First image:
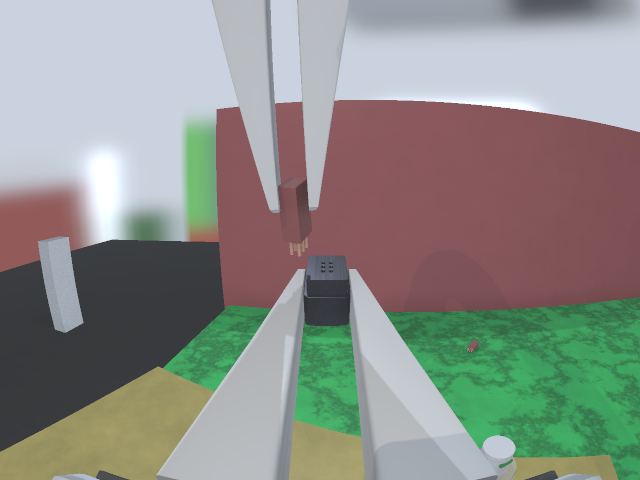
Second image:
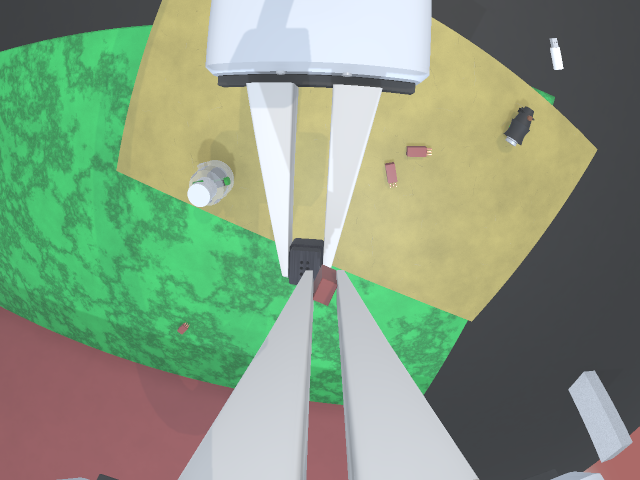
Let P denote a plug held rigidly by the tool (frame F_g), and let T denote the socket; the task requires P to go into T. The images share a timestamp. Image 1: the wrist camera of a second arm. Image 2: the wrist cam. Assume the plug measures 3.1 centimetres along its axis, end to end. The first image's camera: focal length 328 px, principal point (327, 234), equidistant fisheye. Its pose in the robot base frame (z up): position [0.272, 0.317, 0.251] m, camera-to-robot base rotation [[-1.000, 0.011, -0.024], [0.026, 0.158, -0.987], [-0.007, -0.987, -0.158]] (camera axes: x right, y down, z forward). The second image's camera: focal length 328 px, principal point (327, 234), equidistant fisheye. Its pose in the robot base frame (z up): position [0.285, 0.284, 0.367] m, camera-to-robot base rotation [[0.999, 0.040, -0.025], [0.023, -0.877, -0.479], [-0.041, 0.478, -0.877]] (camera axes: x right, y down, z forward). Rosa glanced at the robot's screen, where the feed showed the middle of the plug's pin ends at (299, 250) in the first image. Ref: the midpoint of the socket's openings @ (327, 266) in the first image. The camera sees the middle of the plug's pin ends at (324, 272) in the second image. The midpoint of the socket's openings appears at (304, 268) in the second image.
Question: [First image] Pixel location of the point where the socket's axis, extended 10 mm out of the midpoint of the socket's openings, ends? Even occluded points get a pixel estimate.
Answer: (327, 246)
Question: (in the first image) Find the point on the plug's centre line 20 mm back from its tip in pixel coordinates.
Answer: (295, 207)
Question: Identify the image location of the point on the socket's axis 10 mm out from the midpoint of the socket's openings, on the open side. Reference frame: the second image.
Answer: (302, 274)
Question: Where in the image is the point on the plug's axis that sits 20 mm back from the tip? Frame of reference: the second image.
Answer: (324, 284)
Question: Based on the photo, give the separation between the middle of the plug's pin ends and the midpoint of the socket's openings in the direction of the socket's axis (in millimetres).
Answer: 8.8
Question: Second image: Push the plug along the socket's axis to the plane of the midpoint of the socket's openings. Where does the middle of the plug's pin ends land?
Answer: (325, 267)
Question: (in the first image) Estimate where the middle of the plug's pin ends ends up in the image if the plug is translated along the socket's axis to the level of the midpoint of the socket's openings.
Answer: (300, 268)
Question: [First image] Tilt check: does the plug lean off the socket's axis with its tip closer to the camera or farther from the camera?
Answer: Farther
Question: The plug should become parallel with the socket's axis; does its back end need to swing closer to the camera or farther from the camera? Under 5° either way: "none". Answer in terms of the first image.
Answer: none
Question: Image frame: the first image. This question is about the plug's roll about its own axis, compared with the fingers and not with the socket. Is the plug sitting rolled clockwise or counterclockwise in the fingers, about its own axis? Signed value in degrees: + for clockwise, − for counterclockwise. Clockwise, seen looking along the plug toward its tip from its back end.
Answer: 24
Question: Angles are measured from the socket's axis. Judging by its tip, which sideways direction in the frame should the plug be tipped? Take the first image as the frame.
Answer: Left
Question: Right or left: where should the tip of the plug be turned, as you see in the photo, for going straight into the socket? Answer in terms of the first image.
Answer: left
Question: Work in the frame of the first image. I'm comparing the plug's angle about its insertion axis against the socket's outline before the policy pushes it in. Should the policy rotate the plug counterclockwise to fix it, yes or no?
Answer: Yes.
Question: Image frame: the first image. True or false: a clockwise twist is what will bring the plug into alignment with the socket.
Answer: False
